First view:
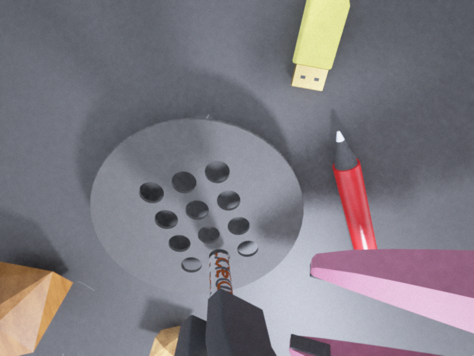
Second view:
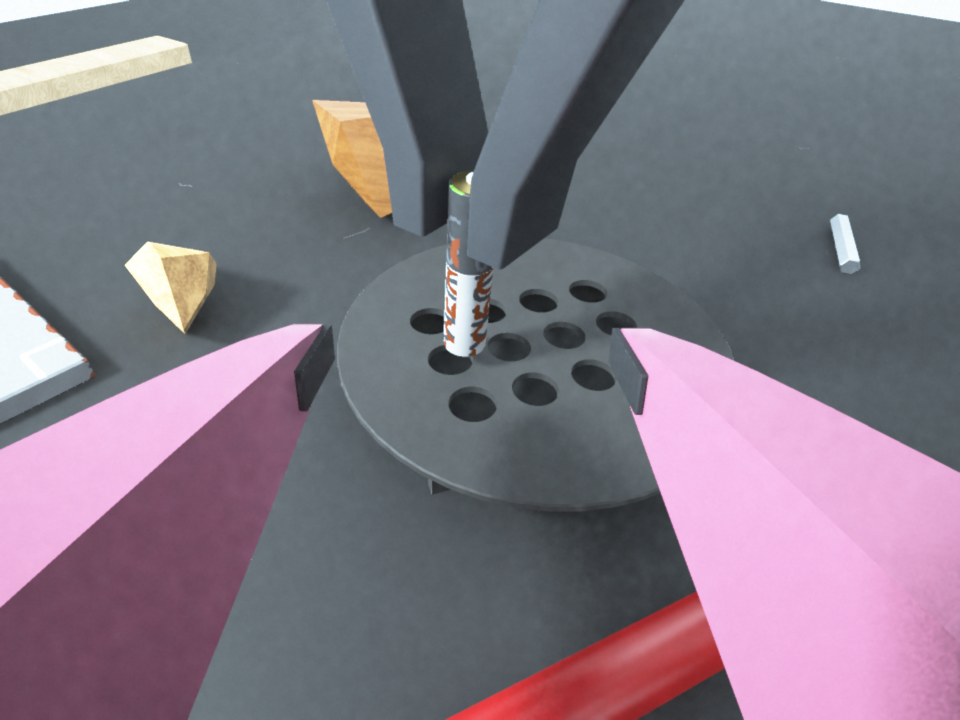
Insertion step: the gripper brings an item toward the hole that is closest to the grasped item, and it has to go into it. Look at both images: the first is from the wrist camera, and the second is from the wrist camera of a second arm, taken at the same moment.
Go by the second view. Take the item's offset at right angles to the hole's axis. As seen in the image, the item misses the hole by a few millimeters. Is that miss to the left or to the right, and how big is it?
To the right, 3 mm

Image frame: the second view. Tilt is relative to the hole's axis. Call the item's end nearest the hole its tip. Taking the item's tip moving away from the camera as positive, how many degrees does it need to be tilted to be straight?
-3°
